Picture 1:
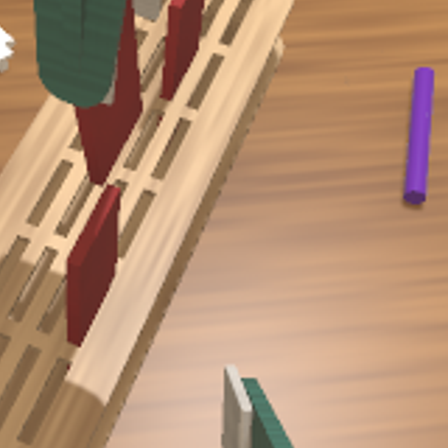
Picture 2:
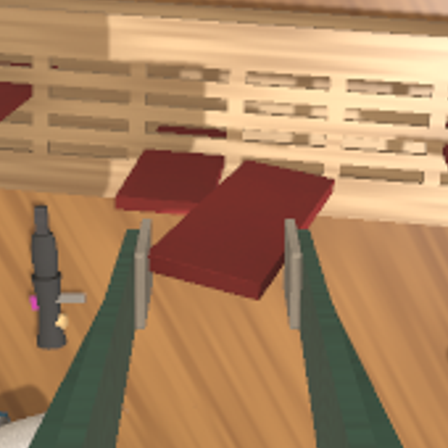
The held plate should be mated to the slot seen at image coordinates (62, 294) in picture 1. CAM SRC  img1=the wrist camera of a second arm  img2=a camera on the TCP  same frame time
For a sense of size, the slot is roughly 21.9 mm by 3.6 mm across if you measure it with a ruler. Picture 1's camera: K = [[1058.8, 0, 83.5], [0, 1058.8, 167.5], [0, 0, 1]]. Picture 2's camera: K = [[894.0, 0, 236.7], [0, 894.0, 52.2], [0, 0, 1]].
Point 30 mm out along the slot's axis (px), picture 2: (166, 167)
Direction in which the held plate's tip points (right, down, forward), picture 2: [0.32, -0.17, 0.93]
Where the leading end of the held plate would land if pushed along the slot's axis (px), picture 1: (114, 207)
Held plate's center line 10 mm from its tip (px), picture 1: (114, 127)
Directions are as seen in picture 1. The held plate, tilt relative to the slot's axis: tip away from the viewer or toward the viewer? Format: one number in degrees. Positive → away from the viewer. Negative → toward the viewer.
12
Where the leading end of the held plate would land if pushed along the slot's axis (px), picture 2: (292, 143)
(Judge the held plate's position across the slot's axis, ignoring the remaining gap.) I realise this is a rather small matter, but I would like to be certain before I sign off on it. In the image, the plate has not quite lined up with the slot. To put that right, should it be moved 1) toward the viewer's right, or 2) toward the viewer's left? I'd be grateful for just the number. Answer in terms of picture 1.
2
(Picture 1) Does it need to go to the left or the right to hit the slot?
left
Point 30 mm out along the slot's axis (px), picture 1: (60, 224)
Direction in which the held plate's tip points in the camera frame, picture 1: [0.09, 0.42, 0.90]
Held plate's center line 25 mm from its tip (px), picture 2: (258, 211)
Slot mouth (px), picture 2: (185, 130)
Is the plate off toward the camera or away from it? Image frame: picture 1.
away
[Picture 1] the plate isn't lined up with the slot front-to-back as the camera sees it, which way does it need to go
forward, toward the camera
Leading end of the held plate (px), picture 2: (289, 175)
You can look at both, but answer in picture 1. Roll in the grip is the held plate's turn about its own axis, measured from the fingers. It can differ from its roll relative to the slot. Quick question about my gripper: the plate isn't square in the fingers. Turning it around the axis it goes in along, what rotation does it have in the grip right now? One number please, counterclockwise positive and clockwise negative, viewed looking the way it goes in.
-6°
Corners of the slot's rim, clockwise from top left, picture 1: (74, 256), (88, 261), (49, 335), (35, 329)
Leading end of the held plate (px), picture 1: (116, 146)
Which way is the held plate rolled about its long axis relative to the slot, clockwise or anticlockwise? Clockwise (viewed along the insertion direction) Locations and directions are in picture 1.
Clockwise
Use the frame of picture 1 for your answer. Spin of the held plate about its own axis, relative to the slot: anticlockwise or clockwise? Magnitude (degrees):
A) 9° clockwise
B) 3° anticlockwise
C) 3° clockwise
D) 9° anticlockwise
C
